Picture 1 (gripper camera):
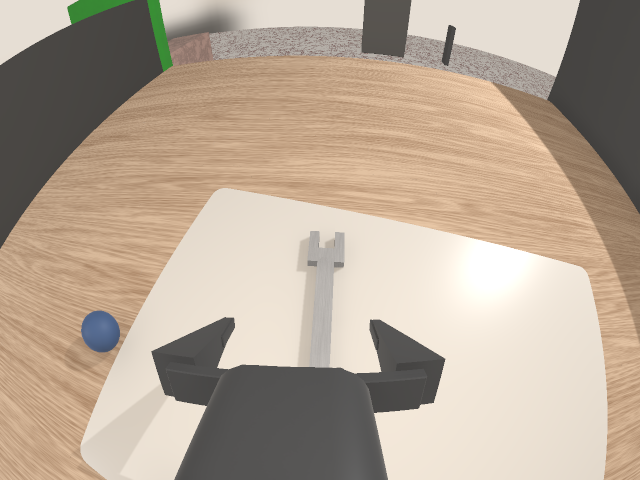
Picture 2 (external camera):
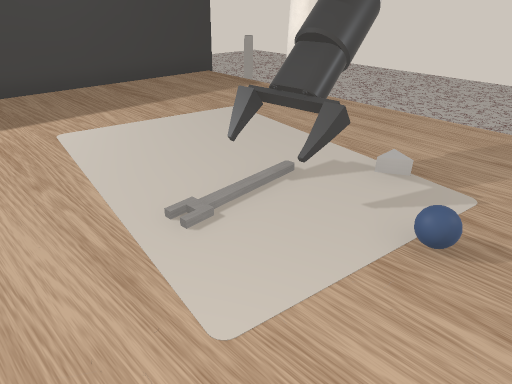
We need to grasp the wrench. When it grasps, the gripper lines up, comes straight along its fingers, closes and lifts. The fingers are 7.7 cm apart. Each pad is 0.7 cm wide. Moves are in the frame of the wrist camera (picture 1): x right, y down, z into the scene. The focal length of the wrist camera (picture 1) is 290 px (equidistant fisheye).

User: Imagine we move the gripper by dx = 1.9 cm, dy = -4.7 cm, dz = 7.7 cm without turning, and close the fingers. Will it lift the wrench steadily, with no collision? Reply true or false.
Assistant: false
